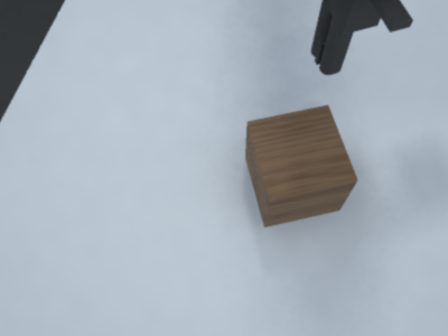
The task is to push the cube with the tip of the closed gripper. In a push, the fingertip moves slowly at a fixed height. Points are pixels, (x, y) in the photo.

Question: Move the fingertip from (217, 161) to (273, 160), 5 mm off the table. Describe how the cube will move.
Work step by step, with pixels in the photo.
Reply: In the photo, it goes mostly right.
The center of mass is at (295, 167). Projected to the push's height, it's at (291, 180).
The push's line passes above the center of mass.
Pushing right, above the center of mass, turns it clockwise.
Answer: It slides, and turns clockwise by about 20° (seen from above).
